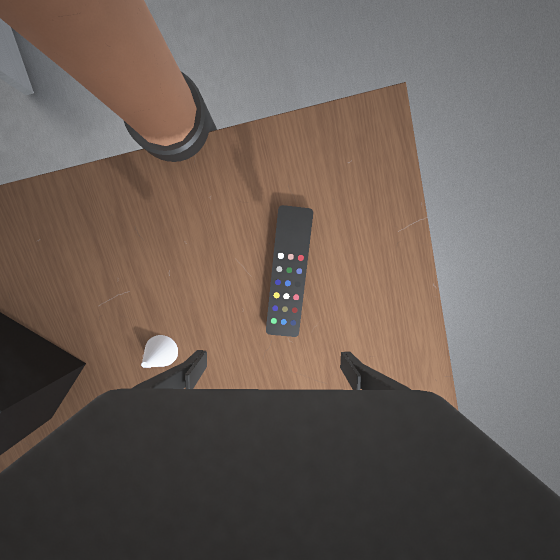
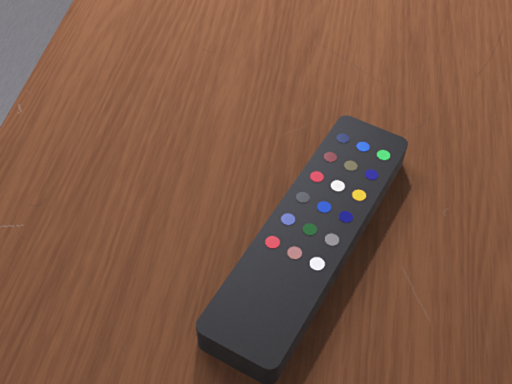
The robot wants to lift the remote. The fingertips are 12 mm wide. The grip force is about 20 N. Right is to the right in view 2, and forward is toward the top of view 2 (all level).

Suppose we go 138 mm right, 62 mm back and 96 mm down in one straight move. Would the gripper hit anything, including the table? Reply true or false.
false
